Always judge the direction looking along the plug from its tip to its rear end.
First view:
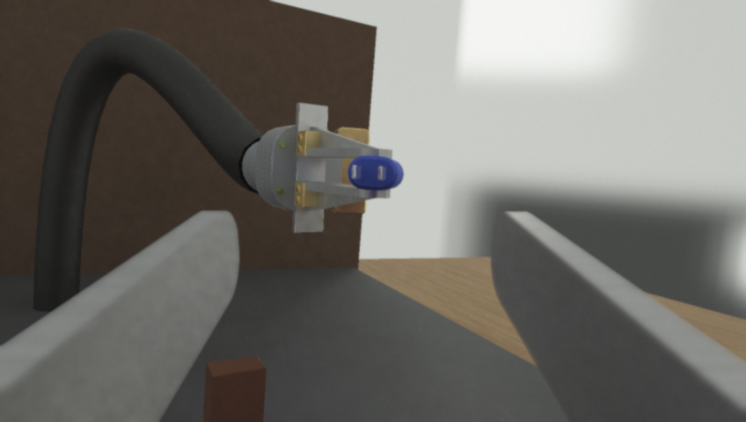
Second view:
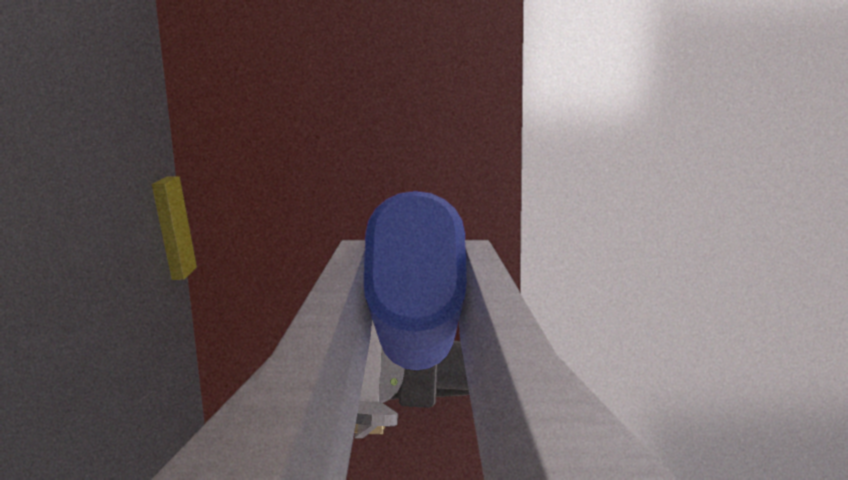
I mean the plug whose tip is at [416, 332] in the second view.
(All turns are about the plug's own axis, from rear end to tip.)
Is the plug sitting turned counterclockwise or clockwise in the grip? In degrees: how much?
0°
